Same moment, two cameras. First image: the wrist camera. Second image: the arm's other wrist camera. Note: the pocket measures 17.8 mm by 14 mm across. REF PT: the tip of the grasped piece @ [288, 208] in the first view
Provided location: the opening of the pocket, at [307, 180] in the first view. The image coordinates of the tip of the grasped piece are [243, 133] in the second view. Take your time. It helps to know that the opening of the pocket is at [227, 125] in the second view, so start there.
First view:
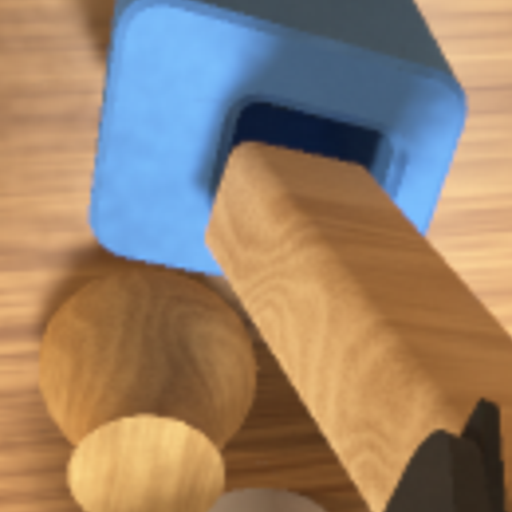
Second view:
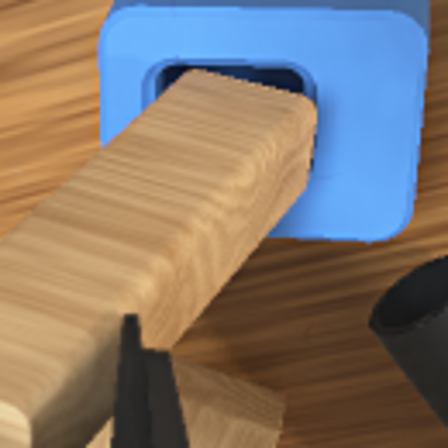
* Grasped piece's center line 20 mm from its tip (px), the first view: [363, 309]
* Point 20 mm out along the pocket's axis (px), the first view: [327, 268]
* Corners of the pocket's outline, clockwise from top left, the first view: [242, 100], [401, 141], [366, 252], [215, 219]
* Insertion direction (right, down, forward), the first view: [-0.19, -0.63, 0.75]
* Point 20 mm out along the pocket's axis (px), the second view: [208, 202]
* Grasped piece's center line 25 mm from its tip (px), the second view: [152, 227]
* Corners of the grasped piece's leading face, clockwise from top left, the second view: [181, 65], [320, 99], [304, 200], [172, 164]
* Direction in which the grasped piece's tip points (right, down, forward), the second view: [0.50, -0.50, 0.70]
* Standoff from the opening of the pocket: 5.1 mm
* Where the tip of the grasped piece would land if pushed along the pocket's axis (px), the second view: [247, 114]
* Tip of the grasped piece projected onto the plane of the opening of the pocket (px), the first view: [284, 187]
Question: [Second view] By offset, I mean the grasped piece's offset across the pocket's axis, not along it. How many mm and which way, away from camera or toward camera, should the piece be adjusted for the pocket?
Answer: 1.9 mm away from the camera.
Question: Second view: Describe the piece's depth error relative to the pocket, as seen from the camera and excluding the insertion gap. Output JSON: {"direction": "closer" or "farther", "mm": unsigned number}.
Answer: {"direction": "closer", "mm": 1.9}
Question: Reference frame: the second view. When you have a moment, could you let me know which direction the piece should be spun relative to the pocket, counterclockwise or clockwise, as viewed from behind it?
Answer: Counterclockwise
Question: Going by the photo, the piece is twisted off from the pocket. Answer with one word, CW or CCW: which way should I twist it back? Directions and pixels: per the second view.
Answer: CCW
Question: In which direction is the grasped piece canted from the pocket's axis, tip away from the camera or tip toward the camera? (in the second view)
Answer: Toward
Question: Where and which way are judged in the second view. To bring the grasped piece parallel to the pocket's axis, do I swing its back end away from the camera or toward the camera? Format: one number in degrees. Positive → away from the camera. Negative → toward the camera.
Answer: -3
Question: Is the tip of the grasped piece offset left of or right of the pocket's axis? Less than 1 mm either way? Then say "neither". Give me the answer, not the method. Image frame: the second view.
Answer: Right
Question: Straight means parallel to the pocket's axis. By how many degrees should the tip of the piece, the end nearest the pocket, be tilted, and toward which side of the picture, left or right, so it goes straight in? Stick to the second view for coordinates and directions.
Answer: 17° to the left
